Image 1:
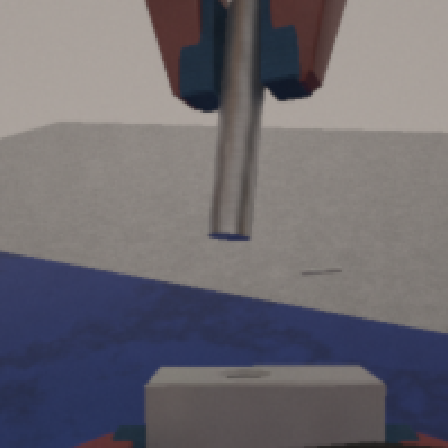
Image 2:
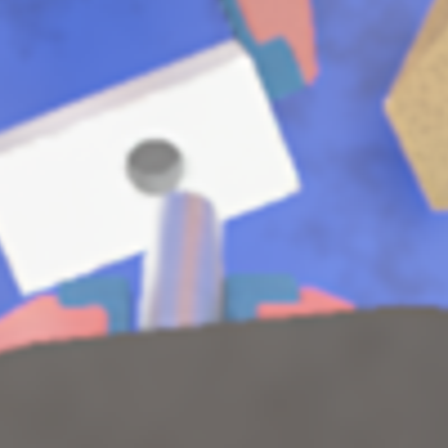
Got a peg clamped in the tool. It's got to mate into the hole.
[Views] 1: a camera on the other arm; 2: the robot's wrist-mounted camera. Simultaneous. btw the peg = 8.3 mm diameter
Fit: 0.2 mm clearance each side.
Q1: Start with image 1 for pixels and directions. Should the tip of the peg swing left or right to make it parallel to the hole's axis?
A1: Right
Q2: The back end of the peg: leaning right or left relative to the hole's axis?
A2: Right
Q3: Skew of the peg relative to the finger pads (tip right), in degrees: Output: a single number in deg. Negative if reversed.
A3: -4
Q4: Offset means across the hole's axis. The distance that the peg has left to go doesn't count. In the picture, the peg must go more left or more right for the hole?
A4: More right
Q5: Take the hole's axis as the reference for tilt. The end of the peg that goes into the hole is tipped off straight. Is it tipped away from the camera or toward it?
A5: toward
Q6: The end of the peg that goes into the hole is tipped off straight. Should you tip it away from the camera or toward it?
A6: away
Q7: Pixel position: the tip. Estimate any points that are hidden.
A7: [229, 237]
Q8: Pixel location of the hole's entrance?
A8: [243, 373]
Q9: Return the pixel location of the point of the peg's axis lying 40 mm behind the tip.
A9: [249, 19]
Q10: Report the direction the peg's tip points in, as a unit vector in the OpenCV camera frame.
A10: [-0.09, 0.99, 0.05]
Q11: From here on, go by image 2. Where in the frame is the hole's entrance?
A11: [155, 168]
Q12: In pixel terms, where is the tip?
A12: [185, 222]
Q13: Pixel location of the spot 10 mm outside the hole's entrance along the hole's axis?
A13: [157, 185]
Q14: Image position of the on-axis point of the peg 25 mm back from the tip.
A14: [182, 317]
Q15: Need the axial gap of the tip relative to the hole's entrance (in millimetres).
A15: 25.8 mm
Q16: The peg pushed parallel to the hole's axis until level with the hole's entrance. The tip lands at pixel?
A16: [176, 173]
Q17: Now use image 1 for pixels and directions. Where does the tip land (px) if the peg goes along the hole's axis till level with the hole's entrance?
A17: [230, 372]
